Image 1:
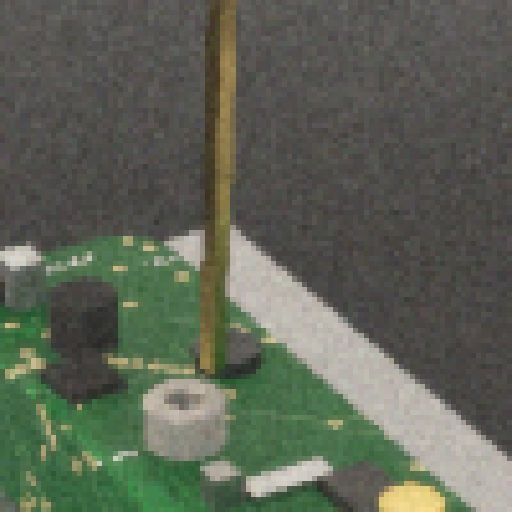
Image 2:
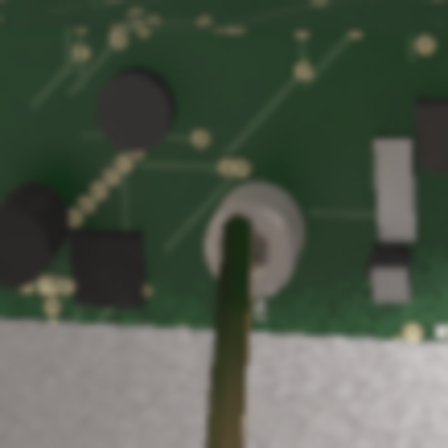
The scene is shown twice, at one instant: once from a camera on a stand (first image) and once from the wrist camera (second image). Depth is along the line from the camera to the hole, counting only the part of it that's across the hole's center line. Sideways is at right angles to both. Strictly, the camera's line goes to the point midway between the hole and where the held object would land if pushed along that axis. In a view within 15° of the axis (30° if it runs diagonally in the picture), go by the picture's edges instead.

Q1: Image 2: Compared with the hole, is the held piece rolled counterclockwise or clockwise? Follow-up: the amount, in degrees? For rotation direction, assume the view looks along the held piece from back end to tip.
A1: Unclear from this view: somewhere between 6° clockwise and 22° counterclockwise. A closer look or another angle would help.

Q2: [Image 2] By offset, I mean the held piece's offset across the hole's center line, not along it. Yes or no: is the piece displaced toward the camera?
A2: Yes

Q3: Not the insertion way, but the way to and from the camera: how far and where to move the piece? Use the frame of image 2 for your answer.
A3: 2.9 mm farther from the camera

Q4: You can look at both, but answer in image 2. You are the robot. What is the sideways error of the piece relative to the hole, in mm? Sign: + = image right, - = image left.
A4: -1.8 mm
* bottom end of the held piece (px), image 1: x=212, y=363
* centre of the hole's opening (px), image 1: x=184, y=397
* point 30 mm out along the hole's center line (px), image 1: x=178, y=139
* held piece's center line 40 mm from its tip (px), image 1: x=220, y=58
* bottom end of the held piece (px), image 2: x=238, y=228
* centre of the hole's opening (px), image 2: x=249, y=252
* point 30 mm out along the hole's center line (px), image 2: x=158, y=439
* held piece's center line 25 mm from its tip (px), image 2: x=228, y=399
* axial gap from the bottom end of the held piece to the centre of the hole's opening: 3.0 mm
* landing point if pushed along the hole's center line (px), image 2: x=245, y=214
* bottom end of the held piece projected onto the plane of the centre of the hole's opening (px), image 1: x=213, y=388
